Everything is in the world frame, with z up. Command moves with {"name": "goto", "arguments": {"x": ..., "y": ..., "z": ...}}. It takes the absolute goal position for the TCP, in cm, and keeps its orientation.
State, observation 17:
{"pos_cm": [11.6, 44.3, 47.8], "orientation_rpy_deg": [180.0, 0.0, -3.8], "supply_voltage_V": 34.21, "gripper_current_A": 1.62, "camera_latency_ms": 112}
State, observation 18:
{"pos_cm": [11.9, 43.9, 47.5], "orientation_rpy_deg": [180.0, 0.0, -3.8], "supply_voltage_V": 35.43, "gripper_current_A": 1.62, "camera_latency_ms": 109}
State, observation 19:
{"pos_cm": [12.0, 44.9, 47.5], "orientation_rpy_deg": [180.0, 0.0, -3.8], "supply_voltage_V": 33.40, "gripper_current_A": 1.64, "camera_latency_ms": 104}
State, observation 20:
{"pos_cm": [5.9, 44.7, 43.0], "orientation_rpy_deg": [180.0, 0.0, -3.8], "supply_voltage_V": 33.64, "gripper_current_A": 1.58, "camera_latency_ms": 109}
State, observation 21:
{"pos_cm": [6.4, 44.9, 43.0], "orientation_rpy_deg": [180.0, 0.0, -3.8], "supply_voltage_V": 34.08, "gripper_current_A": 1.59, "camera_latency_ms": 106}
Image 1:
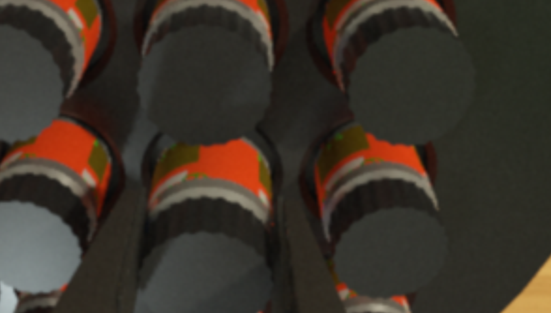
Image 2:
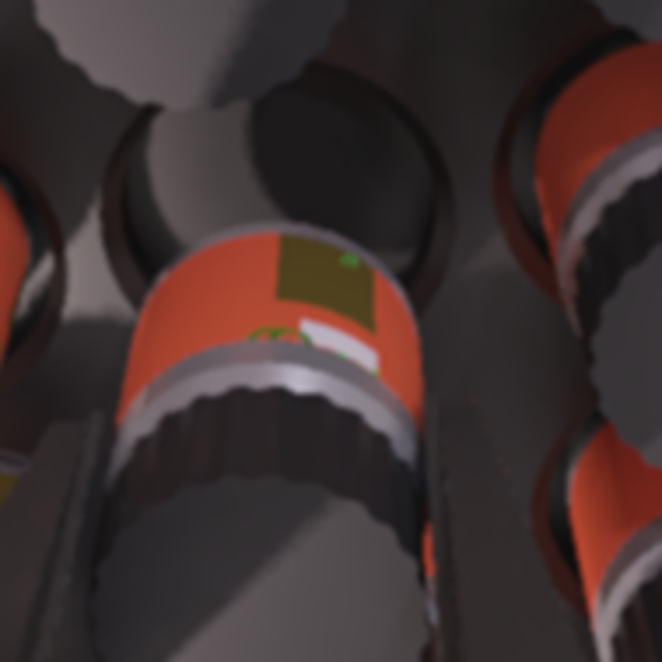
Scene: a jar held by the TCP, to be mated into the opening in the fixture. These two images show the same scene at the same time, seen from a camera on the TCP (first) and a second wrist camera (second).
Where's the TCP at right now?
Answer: [6.4, 44.9, 43.0]

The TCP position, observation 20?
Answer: [5.9, 44.7, 43.0]

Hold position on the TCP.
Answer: {"name": "goto", "arguments": {"x": 6.4, "y": 44.9, "z": 43.0}}

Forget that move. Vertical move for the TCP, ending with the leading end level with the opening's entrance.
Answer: {"name": "goto", "arguments": {"x": 6.4, "y": 44.9, "z": 41.9}}
